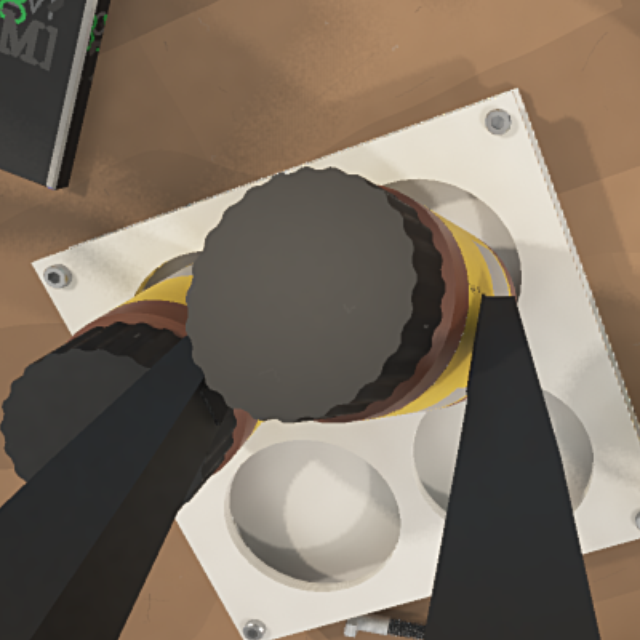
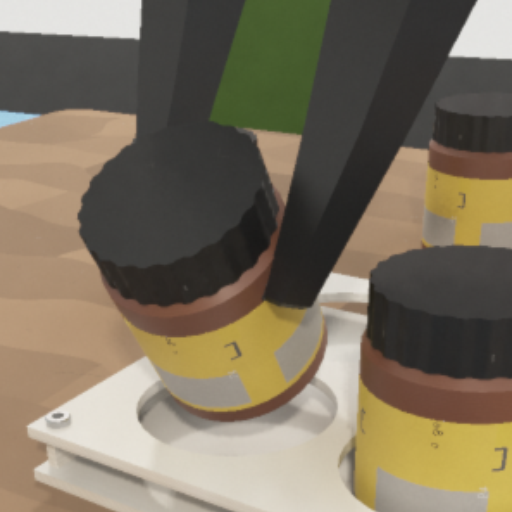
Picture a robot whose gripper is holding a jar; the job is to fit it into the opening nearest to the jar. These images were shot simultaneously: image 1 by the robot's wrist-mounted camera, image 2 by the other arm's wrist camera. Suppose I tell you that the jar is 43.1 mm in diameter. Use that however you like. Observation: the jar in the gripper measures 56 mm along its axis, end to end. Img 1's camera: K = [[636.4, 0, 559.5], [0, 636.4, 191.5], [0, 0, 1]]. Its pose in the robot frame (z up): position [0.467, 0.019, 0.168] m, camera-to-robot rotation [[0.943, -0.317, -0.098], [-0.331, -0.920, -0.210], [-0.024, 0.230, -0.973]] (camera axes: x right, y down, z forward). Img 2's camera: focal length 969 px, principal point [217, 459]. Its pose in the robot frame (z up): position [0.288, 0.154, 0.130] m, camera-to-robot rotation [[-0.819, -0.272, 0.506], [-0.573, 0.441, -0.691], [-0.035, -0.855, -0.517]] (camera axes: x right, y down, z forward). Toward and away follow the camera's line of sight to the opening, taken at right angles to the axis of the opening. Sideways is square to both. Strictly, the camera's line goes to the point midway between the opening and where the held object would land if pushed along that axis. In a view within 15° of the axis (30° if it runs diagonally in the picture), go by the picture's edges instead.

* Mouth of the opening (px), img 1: [423, 275]
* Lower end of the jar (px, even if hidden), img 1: [434, 316]
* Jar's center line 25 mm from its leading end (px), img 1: [386, 306]
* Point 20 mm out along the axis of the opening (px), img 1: [402, 306]
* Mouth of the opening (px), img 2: [236, 404]
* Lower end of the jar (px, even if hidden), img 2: [245, 354]
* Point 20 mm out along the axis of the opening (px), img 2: [234, 330]
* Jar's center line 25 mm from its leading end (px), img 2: [215, 289]
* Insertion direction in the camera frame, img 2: [0.04, 0.86, 0.52]
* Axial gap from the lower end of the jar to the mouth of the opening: 10.1 mm
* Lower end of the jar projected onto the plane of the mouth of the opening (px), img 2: [246, 389]
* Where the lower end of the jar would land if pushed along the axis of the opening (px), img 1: [442, 299]

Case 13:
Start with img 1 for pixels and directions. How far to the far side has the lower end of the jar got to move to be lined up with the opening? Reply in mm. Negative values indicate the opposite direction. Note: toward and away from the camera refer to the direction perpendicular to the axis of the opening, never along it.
-3.3

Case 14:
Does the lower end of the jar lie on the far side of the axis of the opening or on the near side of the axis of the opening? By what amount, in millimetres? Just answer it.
Far side, 3.3 mm

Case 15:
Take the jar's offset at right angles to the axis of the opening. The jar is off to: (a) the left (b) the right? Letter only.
b

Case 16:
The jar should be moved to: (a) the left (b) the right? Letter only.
a

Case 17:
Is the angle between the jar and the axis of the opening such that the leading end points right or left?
Right

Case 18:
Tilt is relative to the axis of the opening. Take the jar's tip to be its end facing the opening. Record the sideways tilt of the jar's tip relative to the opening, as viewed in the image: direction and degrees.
Right, 24°

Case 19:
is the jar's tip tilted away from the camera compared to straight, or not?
yes

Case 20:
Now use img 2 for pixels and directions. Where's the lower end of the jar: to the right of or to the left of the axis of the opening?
Right
